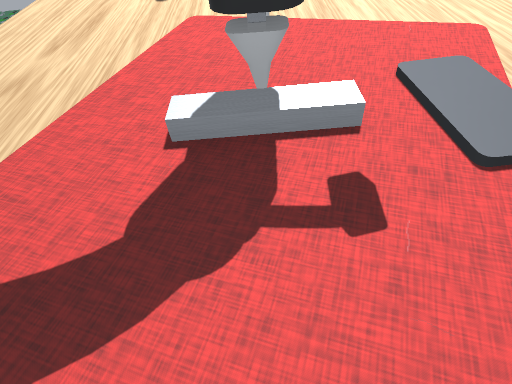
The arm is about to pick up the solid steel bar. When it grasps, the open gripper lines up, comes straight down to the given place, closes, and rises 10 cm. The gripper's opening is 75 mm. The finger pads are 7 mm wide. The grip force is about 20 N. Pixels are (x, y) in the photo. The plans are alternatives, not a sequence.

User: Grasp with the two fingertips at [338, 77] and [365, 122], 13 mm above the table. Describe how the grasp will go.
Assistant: It swings in the fingers, since they grip too far from its center of mass.

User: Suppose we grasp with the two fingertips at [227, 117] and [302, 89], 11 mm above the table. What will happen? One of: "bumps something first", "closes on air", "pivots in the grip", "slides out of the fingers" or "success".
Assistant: bumps something first

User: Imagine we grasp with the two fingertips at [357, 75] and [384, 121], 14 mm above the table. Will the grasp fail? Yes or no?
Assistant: Yes

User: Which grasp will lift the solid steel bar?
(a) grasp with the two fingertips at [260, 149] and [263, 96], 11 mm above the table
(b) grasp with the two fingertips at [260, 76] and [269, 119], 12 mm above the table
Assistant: (a)

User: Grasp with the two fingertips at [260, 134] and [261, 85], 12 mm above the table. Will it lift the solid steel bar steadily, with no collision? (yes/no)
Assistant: yes

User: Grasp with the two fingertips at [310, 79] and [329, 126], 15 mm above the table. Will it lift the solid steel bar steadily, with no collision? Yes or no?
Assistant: No

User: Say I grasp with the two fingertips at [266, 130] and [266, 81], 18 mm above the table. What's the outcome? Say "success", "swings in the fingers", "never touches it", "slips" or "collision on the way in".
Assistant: success

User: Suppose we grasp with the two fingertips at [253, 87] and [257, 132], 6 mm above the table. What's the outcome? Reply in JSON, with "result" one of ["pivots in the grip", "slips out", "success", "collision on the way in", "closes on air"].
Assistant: {"result": "success"}

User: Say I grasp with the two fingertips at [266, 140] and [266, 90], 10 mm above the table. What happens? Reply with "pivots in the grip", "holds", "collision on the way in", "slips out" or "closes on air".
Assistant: holds

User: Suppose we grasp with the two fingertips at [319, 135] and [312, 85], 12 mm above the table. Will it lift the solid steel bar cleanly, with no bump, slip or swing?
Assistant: No.
